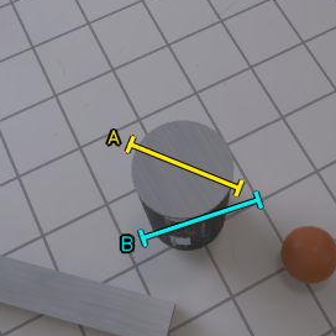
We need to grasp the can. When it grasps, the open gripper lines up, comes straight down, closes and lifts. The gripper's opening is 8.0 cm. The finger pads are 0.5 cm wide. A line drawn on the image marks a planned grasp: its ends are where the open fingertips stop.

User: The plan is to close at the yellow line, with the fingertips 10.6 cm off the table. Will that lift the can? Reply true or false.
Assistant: true
